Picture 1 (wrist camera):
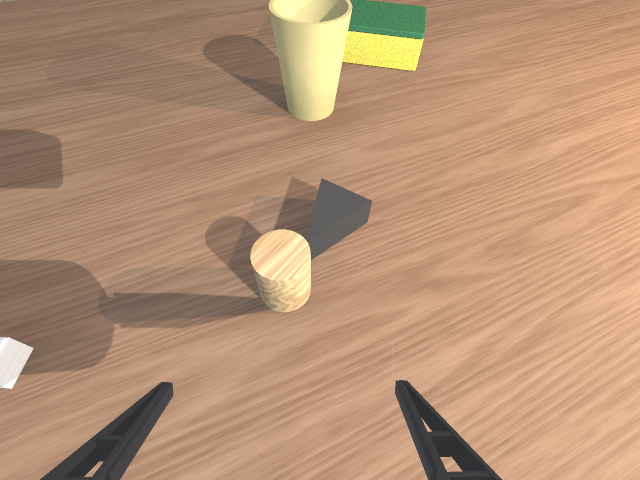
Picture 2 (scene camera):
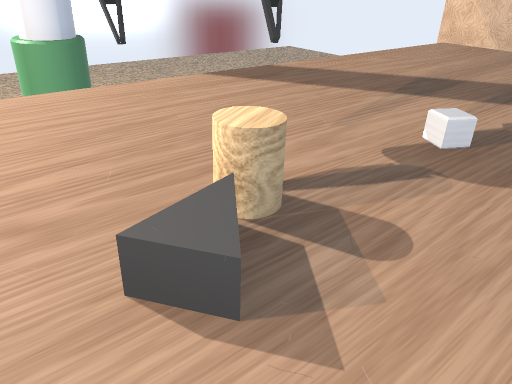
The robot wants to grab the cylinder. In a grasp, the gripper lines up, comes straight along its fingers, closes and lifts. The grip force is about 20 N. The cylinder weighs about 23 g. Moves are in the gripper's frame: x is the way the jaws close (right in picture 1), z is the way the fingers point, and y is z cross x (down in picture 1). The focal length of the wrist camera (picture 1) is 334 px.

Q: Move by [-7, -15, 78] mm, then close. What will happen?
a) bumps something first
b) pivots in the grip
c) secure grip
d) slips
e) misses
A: c

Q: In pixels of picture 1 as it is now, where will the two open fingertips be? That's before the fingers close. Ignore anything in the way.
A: [212, 284] and [352, 284]

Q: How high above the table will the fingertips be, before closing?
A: 22 mm

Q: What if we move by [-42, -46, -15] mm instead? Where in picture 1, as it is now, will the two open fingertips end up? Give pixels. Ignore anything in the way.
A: [2, 283] and [278, 283]

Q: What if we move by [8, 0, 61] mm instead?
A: [232, 320] and [382, 319]

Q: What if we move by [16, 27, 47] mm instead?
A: [244, 377] and [400, 376]

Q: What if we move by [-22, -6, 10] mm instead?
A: [127, 359] and [336, 358]
